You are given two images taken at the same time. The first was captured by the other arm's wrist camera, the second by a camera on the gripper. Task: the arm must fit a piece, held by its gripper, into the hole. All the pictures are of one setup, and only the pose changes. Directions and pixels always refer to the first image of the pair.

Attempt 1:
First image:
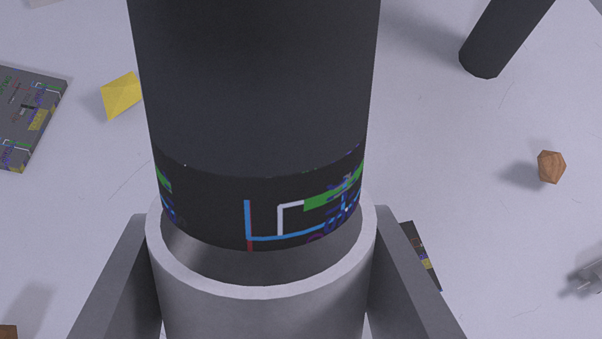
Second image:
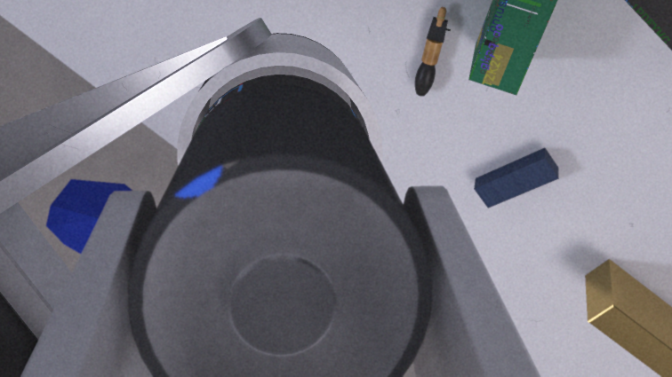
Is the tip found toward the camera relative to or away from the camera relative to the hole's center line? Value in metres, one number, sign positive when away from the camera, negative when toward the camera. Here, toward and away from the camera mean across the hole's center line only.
0.0000

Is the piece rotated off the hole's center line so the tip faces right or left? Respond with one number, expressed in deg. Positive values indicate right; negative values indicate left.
0

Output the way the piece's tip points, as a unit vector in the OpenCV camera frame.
[-0.02, 0.83, 0.56]

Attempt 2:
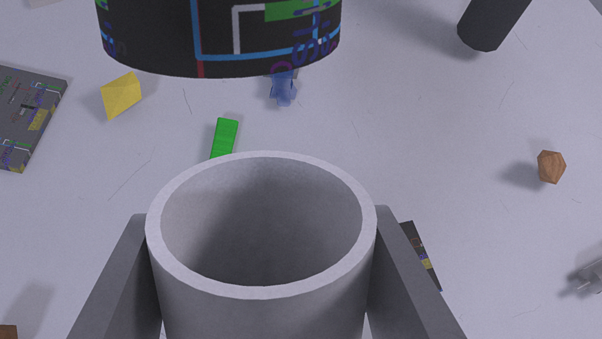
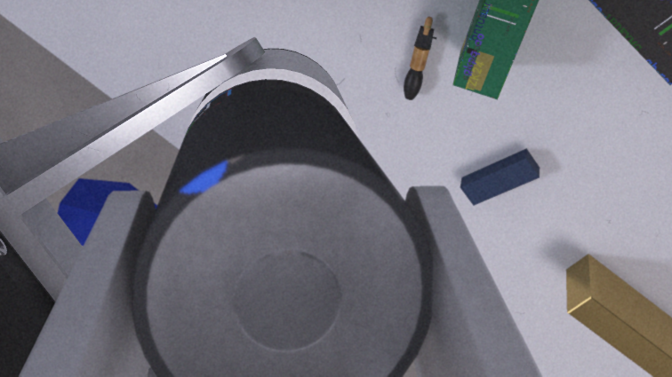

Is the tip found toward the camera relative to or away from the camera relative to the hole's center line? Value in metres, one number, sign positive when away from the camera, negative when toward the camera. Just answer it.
0.0027

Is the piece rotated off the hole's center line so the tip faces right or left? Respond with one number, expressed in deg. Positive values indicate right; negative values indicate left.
0

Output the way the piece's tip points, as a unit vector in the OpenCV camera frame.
[-0.02, 0.85, 0.52]
